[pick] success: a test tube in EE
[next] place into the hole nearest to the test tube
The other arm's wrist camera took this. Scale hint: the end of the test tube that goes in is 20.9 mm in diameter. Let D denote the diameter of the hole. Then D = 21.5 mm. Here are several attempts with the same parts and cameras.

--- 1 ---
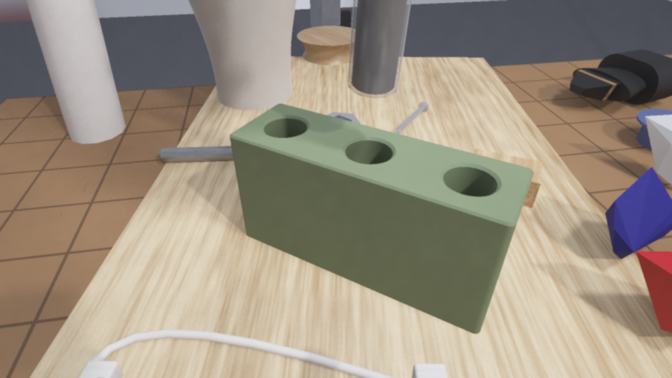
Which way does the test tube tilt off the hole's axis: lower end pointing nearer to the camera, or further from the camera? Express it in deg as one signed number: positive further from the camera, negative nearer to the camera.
+2

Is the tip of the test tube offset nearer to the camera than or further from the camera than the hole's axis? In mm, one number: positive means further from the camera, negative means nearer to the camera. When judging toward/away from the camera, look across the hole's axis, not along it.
+3.3
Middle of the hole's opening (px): (369, 149)
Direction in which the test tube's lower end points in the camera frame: [-0.05, 0.78, 0.62]

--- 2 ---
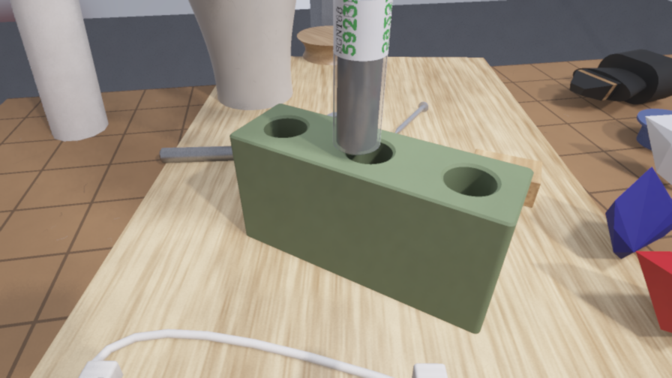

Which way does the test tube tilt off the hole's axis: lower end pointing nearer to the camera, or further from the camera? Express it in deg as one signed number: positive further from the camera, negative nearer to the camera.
0

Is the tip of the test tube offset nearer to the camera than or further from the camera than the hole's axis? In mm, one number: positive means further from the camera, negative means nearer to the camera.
-1.2
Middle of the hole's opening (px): (369, 149)
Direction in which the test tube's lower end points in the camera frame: [-0.01, 0.80, 0.60]

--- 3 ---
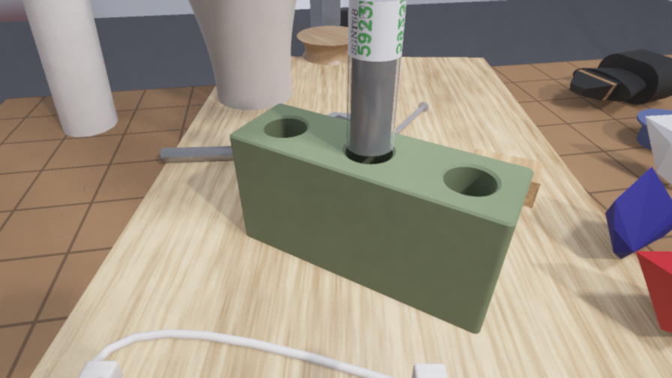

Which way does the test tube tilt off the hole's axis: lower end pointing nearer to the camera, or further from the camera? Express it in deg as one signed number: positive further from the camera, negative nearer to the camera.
-3

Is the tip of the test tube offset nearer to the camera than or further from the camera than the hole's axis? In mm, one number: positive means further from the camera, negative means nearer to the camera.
0.0
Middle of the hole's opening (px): (369, 149)
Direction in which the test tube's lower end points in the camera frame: [0.00, 0.83, 0.55]
